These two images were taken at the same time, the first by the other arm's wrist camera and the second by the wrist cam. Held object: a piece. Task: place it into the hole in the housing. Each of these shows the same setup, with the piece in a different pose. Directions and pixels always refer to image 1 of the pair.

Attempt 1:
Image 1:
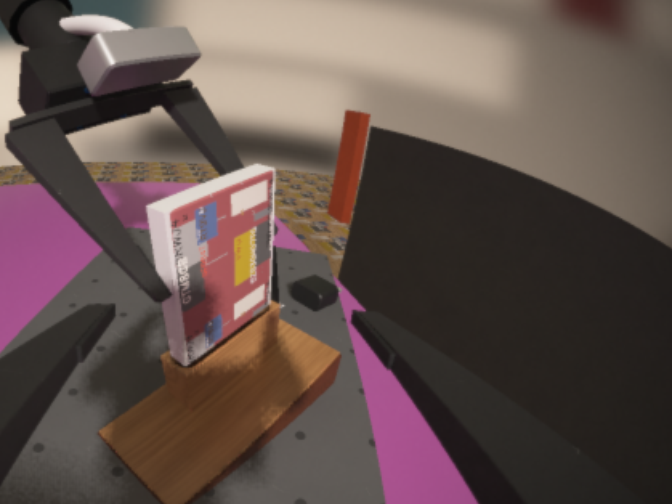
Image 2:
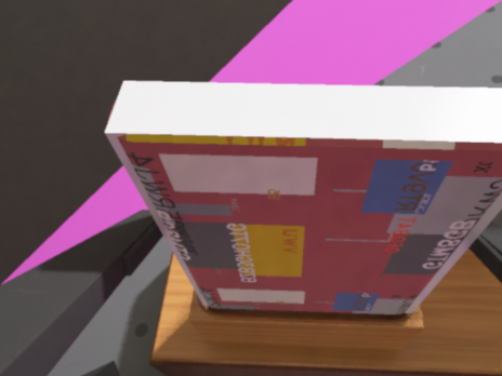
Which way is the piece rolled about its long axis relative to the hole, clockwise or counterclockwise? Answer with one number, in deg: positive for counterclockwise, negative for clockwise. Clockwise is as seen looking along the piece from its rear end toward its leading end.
0
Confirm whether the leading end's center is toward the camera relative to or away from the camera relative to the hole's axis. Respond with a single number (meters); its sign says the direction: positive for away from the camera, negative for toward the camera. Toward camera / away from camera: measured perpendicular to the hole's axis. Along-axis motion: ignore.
0.000

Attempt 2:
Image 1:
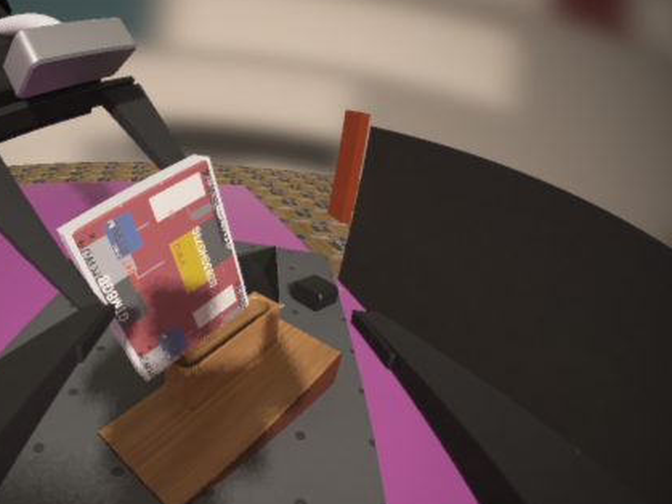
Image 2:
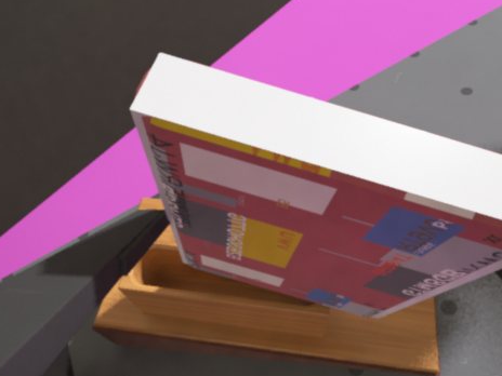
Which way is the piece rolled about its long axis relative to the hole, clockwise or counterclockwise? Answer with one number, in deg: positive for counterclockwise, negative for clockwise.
-6
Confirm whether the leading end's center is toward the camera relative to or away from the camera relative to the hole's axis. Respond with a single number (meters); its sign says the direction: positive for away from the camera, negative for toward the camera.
-0.015

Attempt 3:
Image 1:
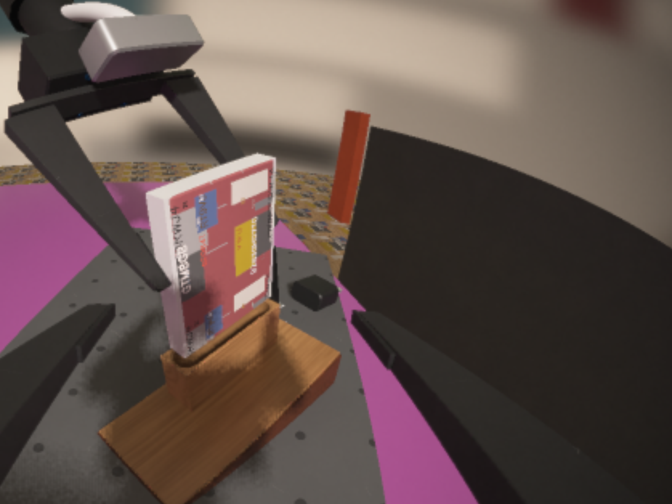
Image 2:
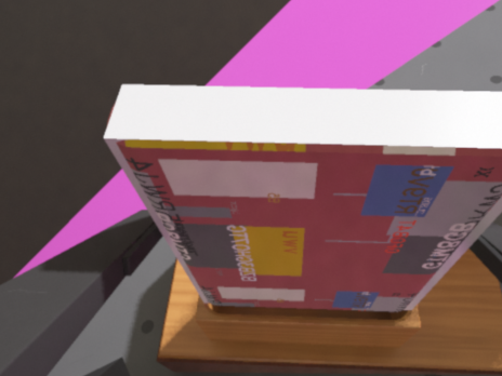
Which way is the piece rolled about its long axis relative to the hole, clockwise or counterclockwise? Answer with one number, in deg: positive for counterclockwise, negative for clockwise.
0
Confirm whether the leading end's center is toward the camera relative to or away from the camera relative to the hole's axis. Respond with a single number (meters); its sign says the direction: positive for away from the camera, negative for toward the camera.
+0.001

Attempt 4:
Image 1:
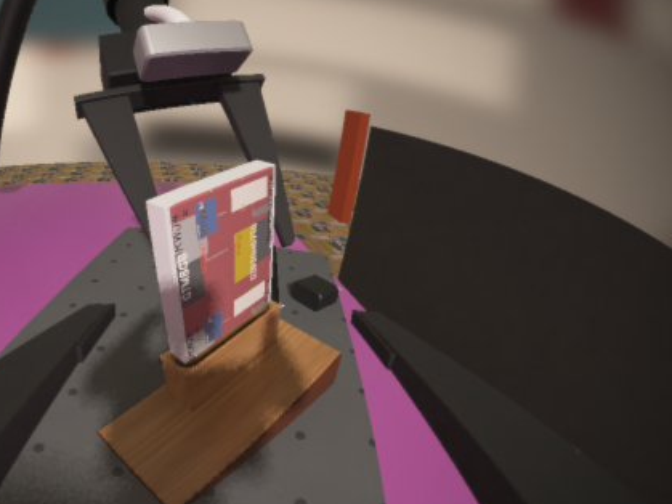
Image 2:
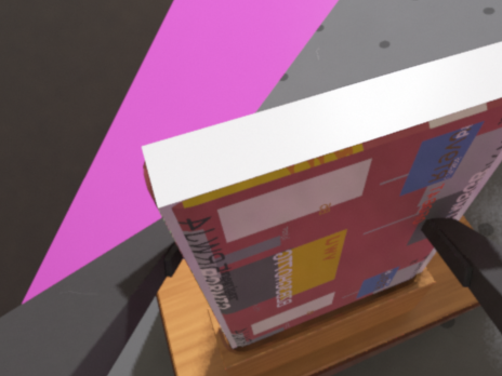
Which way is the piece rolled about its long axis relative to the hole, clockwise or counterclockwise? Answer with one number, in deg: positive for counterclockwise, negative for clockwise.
0
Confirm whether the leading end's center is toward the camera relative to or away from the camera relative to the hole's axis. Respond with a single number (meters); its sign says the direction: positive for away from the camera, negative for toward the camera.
0.000
